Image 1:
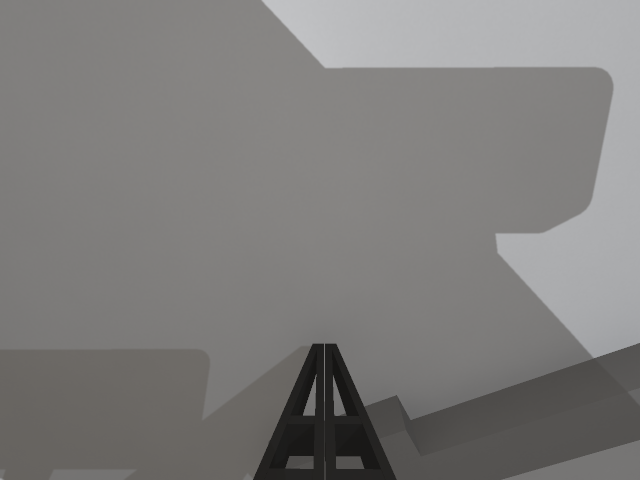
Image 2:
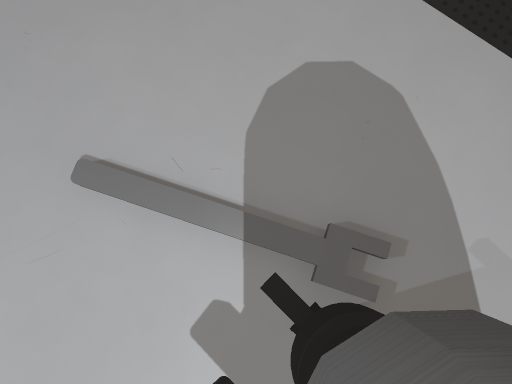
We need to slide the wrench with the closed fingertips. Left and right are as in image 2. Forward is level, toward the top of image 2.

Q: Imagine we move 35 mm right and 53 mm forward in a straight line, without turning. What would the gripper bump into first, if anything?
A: The wrench
